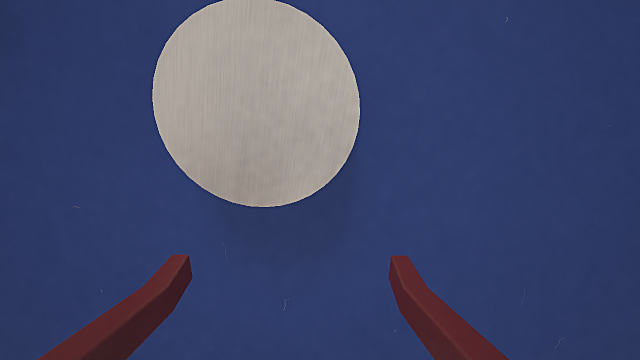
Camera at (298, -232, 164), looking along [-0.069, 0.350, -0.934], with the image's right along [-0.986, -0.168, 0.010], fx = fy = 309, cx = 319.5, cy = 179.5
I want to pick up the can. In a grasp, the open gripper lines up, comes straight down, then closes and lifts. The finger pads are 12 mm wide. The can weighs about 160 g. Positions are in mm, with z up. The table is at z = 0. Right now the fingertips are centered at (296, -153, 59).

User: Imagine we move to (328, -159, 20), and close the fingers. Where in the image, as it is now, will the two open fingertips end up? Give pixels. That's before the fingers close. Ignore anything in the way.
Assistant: (156, 201) and (314, 202)

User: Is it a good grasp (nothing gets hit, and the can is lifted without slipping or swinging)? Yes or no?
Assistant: No
